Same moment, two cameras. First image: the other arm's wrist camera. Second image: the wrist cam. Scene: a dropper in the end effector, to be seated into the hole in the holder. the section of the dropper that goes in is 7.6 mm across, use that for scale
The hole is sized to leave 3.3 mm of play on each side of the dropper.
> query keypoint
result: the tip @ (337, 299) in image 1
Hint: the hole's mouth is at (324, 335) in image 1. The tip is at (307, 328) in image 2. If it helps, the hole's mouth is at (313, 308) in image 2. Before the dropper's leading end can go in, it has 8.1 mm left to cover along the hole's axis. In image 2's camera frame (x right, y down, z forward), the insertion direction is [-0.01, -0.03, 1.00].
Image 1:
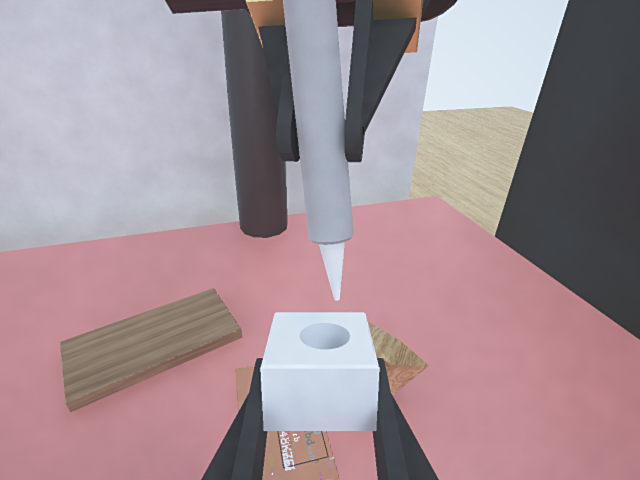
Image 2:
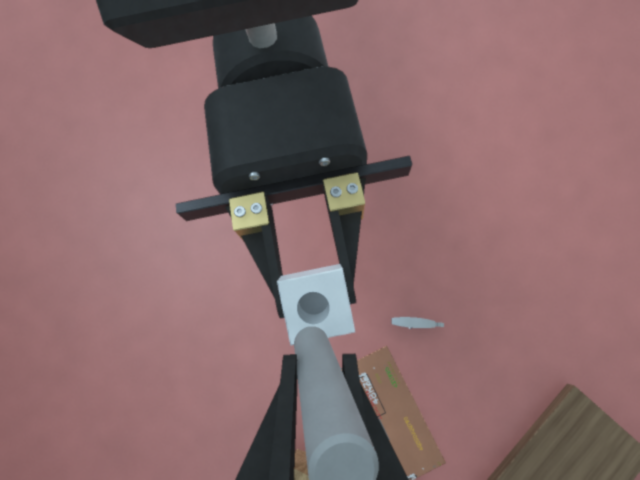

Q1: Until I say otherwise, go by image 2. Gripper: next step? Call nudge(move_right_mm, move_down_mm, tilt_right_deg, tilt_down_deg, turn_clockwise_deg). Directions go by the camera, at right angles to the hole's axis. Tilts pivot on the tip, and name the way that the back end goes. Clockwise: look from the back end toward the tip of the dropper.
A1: nudge(2.3, -6.7, -6, 0, 0)
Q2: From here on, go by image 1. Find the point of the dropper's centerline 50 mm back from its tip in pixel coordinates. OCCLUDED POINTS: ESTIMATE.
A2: (320, 117)
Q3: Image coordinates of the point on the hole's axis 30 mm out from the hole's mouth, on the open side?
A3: (325, 230)
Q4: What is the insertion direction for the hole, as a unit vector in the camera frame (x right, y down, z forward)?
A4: [0.00, 0.96, 0.27]
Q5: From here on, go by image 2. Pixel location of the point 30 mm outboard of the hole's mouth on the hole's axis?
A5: (312, 327)
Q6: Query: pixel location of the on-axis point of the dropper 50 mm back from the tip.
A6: (320, 380)
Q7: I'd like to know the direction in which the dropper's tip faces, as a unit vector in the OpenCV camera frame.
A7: [-0.11, -0.04, 0.99]
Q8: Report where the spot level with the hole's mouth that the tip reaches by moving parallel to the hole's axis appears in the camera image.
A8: (308, 323)
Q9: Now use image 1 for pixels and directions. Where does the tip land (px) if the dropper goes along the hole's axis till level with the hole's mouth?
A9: (336, 324)
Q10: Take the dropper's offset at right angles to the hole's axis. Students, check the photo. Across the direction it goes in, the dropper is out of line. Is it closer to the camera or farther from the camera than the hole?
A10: Farther
